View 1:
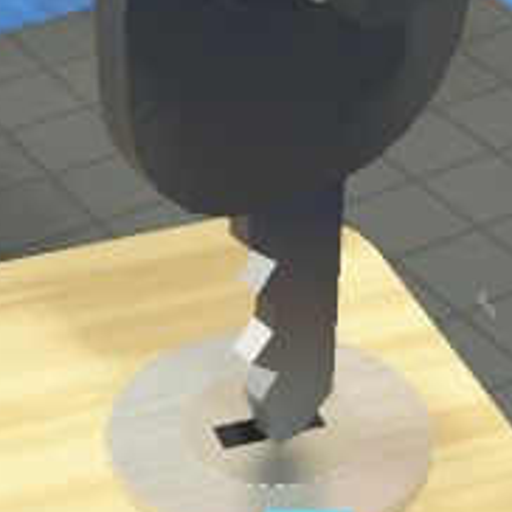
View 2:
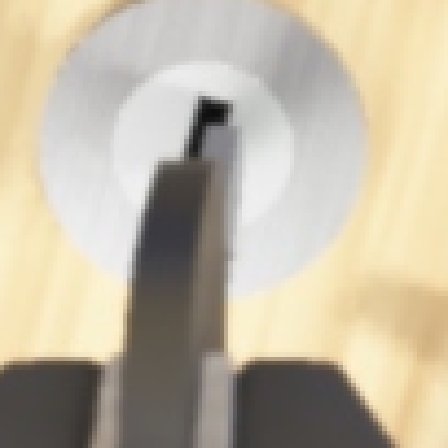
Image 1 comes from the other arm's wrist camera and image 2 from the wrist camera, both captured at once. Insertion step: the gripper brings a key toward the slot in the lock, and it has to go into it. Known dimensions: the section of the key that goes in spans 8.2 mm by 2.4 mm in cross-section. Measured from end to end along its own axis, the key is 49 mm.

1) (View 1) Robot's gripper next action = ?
Twist the key 15° clockwise, as seen from its rear end. Shift the key 0.8 mm left and 1.9 mm farther from the camera. Then push it straight in.
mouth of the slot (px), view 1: x=269, y=427
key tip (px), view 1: x=279, y=431
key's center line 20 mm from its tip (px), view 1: x=286, y=209
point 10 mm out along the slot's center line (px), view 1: x=272, y=324
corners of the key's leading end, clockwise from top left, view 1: x=258, y=428, x=283, y=417, x=301, y=433, x=276, y=445
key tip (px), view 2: x=227, y=161
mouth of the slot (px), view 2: x=202, y=148
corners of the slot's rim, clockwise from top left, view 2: x=198, y=93, x=234, y=102, x=207, y=203, x=171, y=194
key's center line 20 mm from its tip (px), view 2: x=204, y=287
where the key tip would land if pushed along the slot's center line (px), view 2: x=228, y=154
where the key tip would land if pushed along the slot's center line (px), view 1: x=279, y=443
